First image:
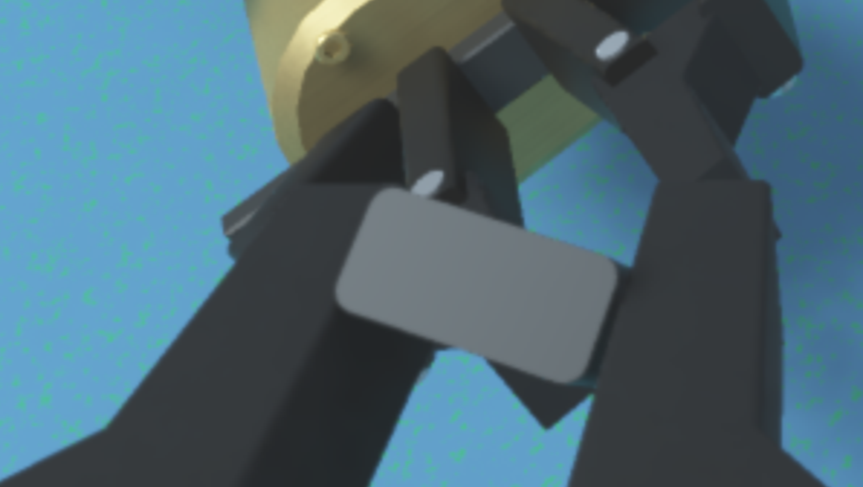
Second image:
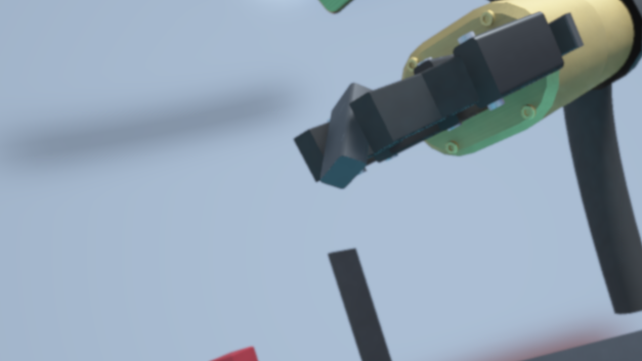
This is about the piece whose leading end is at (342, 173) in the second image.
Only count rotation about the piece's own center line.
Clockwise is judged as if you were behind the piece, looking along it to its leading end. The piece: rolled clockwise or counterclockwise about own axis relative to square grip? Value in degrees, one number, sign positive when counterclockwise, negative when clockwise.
-17
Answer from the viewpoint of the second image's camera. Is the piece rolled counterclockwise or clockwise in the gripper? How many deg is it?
counterclockwise, 17°
